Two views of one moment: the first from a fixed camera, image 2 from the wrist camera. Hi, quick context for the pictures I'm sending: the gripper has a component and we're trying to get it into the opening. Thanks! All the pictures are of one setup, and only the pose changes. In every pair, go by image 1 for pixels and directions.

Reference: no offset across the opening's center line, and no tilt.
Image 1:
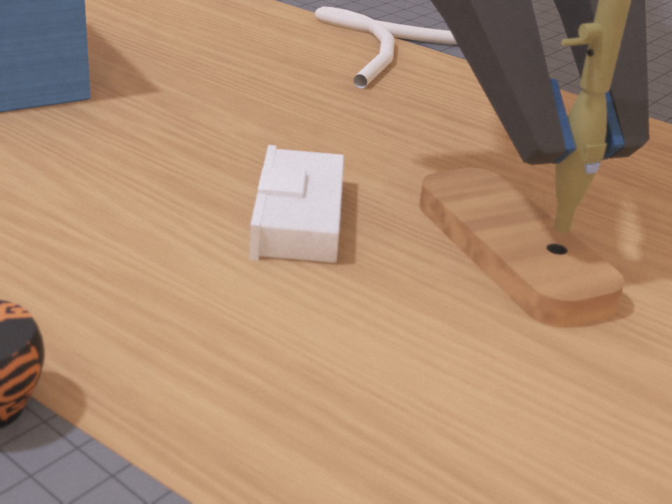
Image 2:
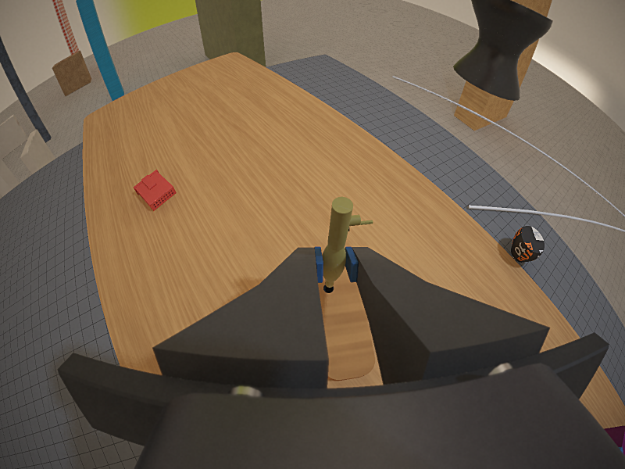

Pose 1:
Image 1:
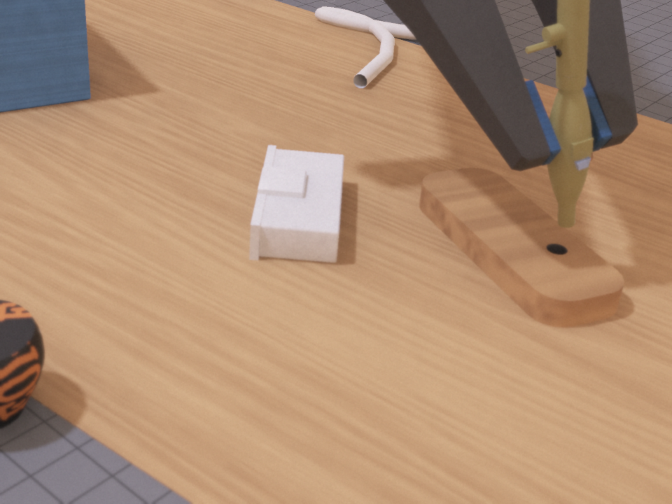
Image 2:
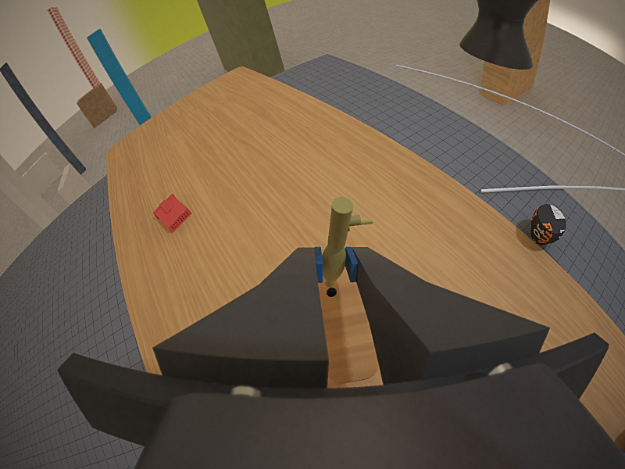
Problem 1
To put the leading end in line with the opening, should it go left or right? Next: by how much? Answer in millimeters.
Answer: 0.7 mm left
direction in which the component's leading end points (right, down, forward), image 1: [0.11, 0.81, 0.57]

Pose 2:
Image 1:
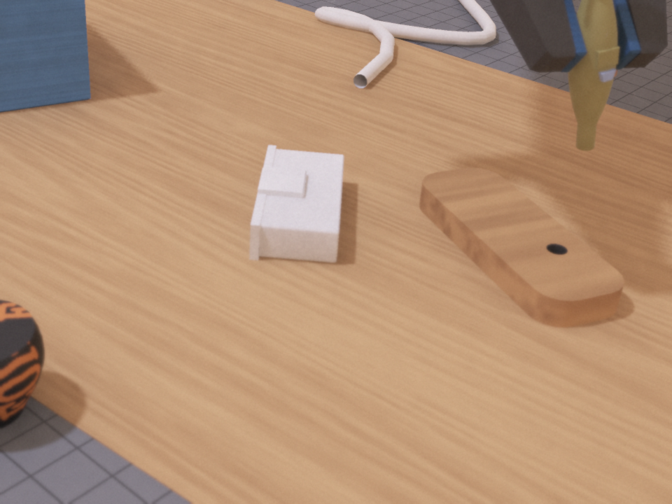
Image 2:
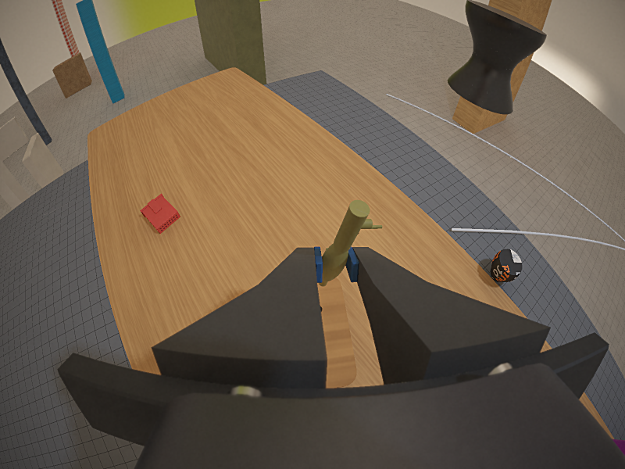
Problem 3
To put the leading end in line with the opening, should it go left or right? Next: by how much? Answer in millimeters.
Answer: 0.9 mm left
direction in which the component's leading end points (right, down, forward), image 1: [0.07, 0.84, 0.54]

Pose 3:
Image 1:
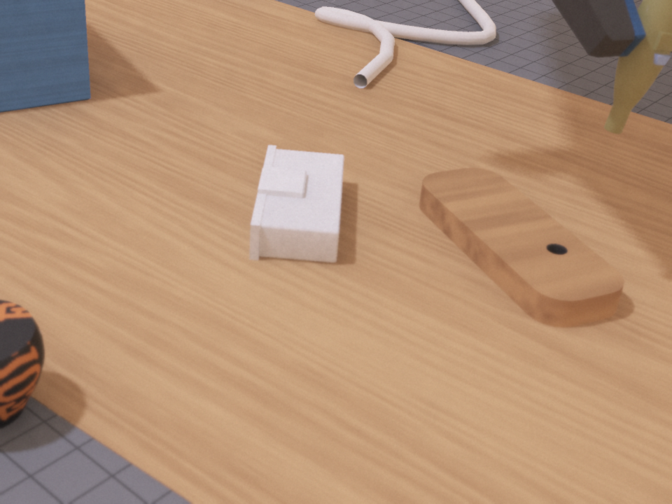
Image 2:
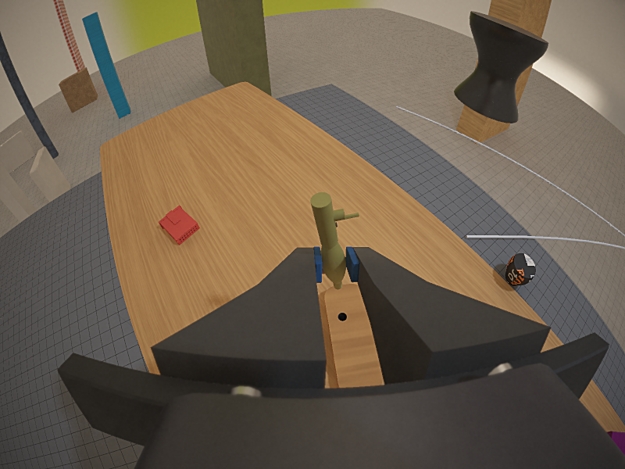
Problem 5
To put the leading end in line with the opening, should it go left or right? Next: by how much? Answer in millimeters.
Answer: 5.5 mm left
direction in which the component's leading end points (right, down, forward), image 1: [-0.23, 0.85, 0.48]

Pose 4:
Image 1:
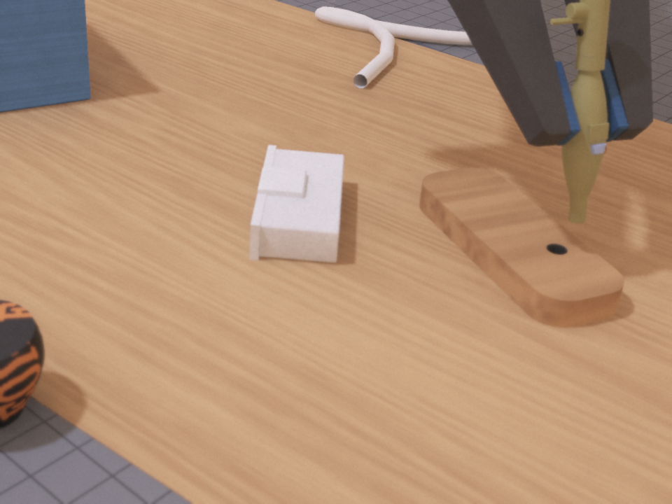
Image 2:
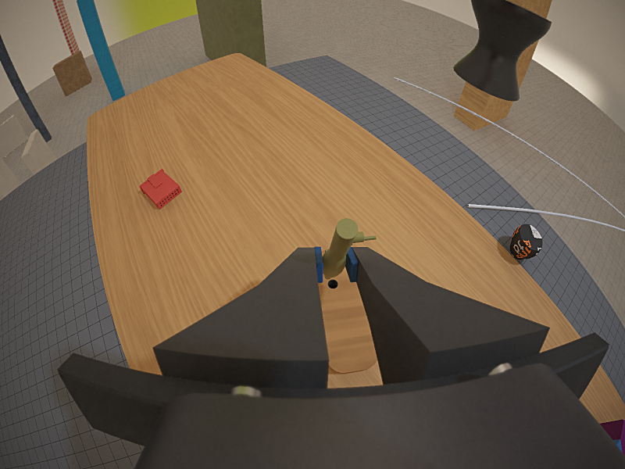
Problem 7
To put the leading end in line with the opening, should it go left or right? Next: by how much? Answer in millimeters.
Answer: 2.8 mm left
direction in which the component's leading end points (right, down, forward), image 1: [0.01, 0.93, 0.36]
